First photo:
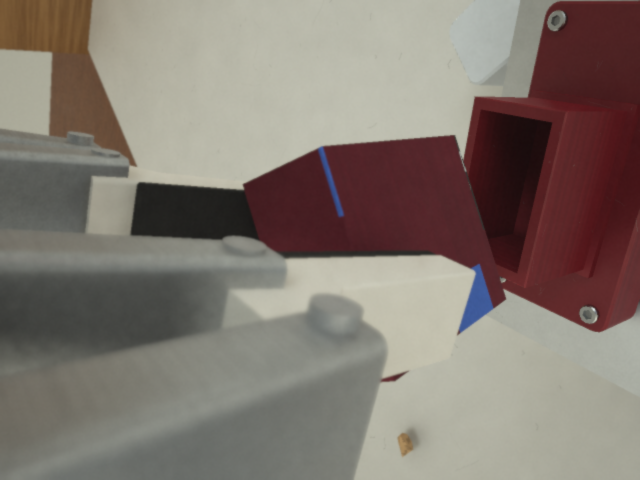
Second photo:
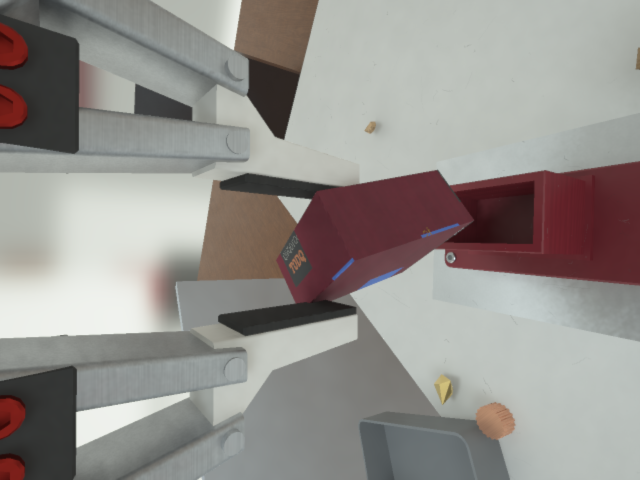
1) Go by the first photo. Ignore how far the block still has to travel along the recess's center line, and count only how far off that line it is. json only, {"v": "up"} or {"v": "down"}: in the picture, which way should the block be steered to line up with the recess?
{"v": "up"}
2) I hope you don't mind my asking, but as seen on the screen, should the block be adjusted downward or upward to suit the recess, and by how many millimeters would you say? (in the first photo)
Upward, 6.9 mm
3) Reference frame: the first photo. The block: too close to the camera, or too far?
Too close
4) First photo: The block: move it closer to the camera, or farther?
Farther
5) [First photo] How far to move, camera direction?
2.9 mm away from the camera.
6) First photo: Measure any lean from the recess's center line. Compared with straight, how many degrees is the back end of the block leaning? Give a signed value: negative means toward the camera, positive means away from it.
-14°
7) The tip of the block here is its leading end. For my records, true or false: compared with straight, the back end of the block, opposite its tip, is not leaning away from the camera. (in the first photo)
True
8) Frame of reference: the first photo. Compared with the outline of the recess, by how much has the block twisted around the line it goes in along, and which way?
Anticlockwise, 30°.
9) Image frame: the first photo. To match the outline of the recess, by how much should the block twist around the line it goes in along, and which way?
Clockwise, 30°.
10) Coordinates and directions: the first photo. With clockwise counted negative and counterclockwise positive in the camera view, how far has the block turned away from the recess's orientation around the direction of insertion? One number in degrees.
+30°
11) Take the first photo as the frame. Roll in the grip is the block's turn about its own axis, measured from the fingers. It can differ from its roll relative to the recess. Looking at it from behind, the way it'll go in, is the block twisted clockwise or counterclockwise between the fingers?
counterclockwise
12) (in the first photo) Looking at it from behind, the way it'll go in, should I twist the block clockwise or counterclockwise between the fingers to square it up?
clockwise
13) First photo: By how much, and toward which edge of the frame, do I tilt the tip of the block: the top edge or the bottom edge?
4° toward the bottom edge
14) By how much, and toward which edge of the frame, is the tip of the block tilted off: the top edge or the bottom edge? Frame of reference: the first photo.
4° toward the top edge
